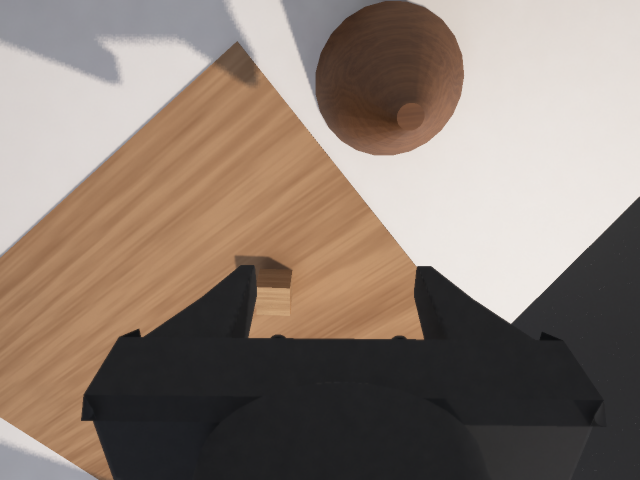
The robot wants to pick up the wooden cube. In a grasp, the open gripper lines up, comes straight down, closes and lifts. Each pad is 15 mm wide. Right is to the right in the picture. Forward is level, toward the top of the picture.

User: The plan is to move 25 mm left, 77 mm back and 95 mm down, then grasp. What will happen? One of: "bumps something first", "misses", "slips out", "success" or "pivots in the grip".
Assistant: success
